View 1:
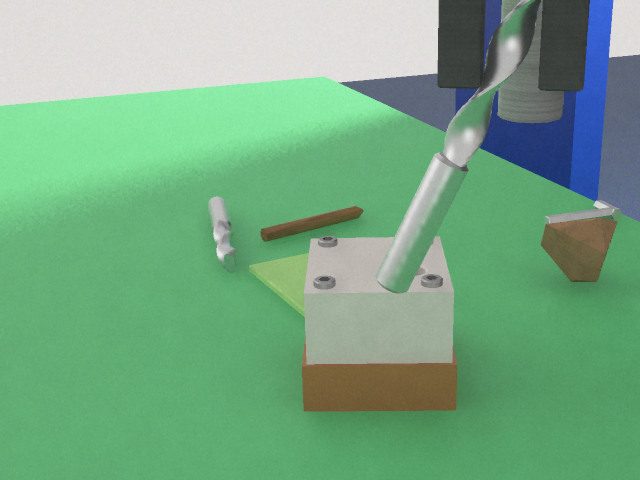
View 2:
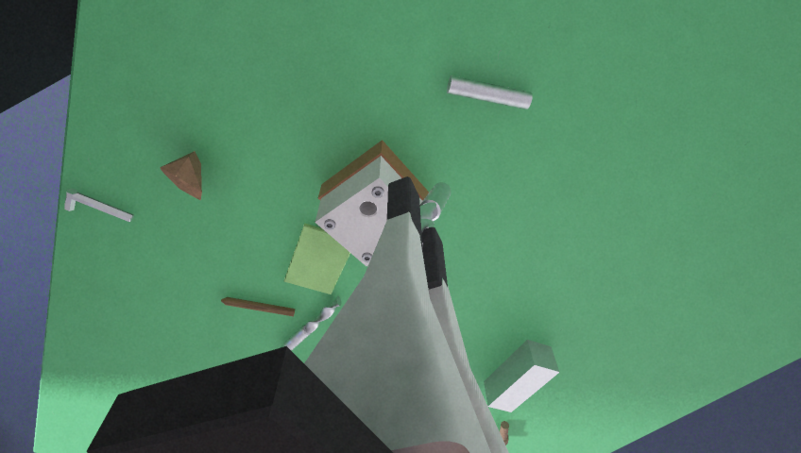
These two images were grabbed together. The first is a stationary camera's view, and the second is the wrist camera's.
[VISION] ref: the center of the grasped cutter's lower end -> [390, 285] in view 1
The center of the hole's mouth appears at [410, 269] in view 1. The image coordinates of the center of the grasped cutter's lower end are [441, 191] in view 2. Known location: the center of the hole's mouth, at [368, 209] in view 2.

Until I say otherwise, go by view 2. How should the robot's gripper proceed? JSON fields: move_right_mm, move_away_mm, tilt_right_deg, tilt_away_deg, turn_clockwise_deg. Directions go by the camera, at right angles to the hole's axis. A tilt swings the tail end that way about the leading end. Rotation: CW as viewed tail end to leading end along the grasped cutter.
{"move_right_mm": -35.5, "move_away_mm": 18.5, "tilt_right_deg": 13, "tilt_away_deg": 21, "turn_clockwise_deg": 0}
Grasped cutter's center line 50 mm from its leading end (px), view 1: [483, 98]
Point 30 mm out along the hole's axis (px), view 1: [410, 167]
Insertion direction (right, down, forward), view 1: [0.03, 0.94, 0.35]
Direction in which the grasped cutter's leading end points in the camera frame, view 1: [-0.39, 0.85, 0.36]
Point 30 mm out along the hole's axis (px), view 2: [364, 248]
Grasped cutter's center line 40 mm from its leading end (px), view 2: [426, 215]
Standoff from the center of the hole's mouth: 1.2 cm
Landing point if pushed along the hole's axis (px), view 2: [440, 177]
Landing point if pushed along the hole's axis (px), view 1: [390, 329]
